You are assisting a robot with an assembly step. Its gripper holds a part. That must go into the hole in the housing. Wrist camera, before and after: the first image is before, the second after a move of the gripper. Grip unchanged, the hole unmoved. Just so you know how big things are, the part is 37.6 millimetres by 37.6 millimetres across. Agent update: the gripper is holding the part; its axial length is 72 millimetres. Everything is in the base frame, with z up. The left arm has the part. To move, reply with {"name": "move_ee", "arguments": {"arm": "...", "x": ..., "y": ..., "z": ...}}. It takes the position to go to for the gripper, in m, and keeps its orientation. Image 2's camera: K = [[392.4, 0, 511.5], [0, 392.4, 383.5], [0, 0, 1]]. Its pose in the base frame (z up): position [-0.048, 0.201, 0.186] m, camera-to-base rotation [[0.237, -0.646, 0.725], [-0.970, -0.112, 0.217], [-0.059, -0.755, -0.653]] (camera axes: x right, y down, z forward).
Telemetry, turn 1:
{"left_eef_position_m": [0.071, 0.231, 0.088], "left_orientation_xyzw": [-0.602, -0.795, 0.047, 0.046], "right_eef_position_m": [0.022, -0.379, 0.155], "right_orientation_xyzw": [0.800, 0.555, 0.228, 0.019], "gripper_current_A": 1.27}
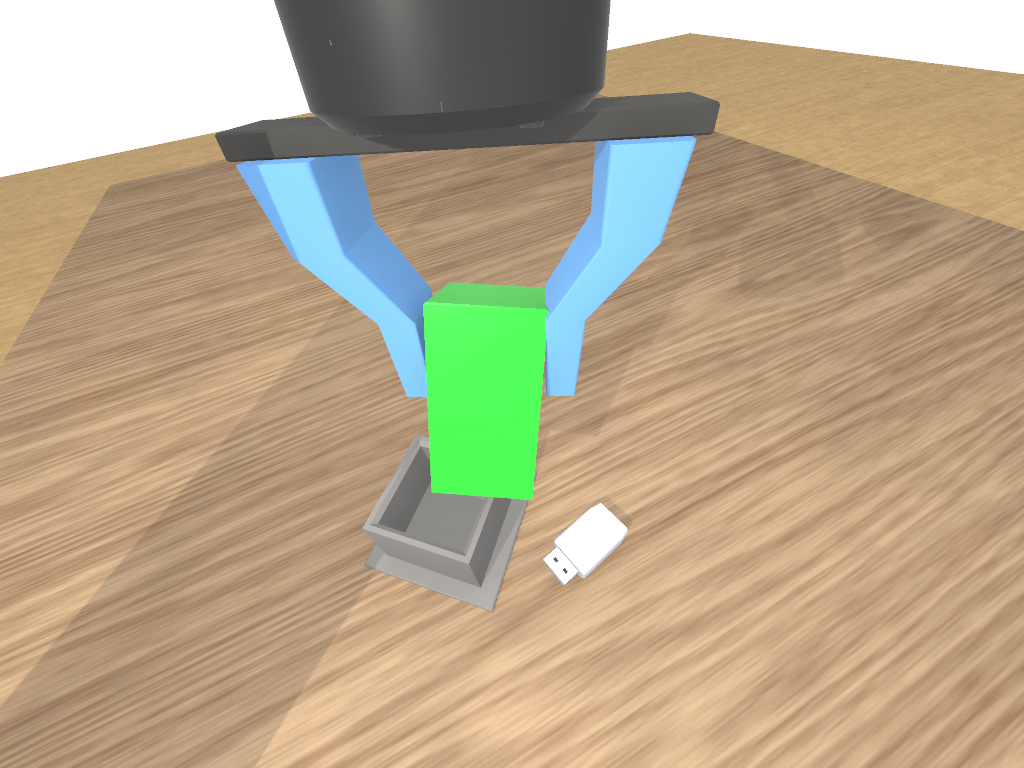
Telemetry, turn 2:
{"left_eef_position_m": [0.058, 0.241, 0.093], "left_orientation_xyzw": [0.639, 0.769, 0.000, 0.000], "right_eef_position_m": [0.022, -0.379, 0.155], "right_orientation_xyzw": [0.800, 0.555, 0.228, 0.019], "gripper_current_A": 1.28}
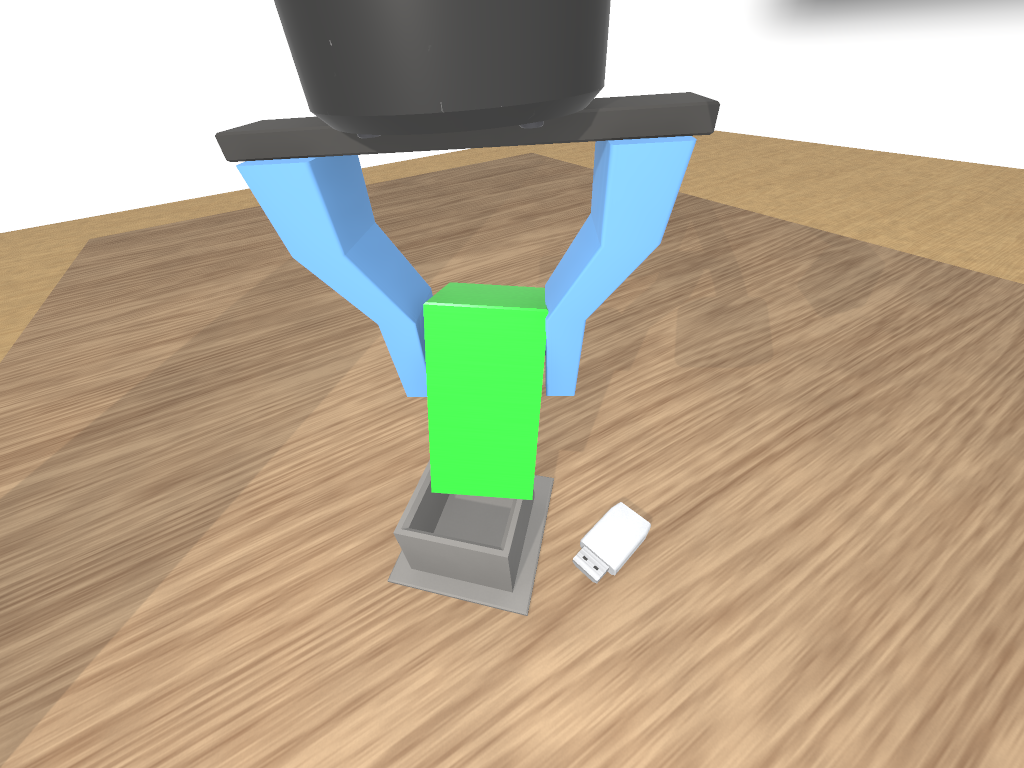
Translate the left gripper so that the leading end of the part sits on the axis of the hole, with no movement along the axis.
{"name": "move_ee", "arguments": {"arm": "left", "x": 0.055, "y": 0.251, "z": 0.093}}
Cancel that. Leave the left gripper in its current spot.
{"name": "move_ee", "arguments": {"arm": "left", "x": 0.058, "y": 0.241, "z": 0.093}}
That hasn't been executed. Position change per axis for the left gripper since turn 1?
[-0.013, 0.010, 0.005]
